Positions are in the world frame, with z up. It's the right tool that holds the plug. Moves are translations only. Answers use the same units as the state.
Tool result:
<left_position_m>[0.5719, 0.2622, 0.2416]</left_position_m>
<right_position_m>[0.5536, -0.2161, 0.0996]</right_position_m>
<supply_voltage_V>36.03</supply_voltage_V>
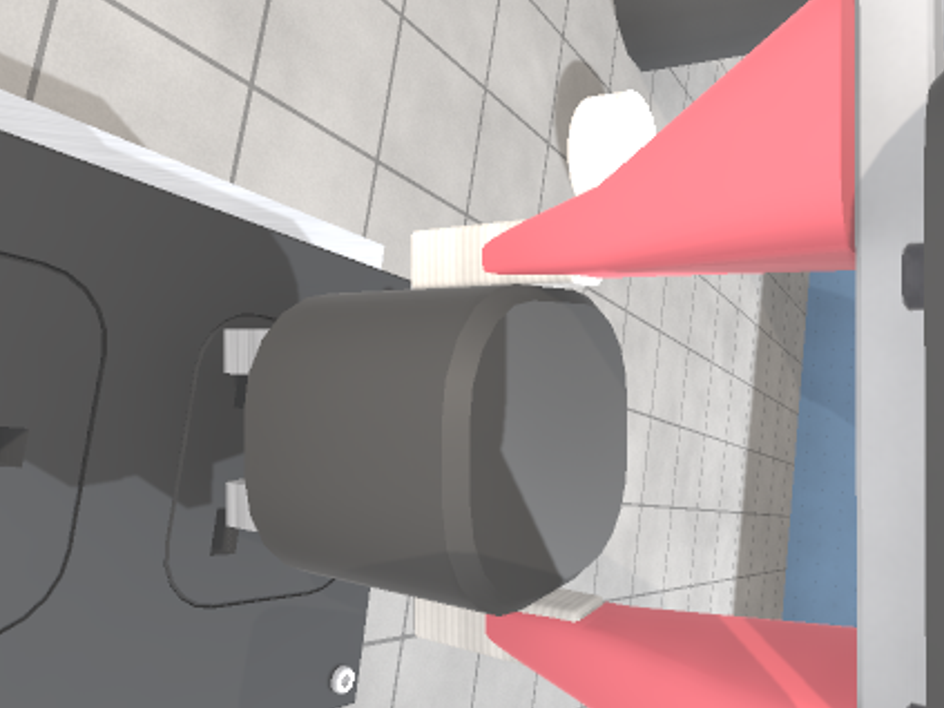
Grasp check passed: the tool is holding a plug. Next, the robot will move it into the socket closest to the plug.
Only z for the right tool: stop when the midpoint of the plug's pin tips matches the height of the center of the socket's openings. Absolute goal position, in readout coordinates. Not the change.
[0.5536, -0.2161, 0.0965]
